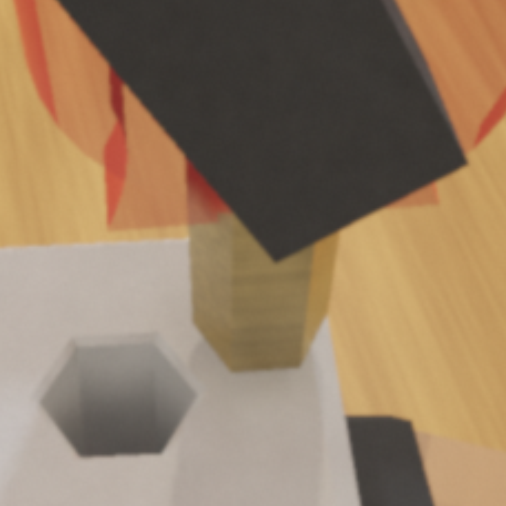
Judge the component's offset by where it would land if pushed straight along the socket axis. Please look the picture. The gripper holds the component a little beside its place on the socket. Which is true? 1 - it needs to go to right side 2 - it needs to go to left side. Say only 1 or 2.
2
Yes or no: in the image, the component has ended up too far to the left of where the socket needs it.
No
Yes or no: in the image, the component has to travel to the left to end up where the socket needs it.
Yes
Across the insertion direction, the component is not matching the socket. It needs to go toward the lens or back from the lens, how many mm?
Toward the lens, 6.0 mm.
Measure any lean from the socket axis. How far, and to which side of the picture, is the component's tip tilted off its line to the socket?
2° to the right
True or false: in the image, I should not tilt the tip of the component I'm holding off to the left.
False
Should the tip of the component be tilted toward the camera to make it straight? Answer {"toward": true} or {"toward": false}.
{"toward": true}
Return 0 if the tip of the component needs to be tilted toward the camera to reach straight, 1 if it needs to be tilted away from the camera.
0
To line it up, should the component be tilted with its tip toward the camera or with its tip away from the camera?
Tilt it 11° with its tip toward the camera.
